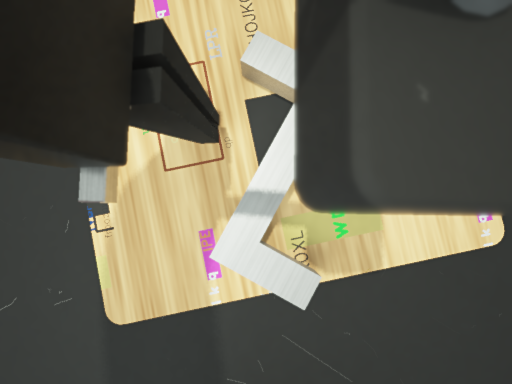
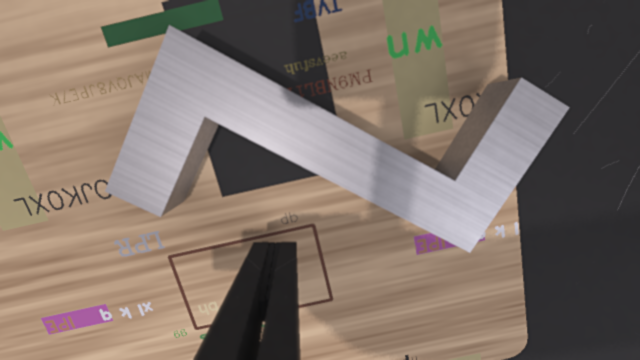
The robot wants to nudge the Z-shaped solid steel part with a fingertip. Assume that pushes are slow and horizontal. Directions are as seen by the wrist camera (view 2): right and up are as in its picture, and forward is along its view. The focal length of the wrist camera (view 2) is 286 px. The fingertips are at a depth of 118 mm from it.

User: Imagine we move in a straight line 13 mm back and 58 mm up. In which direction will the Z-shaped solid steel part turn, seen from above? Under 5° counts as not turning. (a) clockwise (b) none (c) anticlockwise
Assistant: a
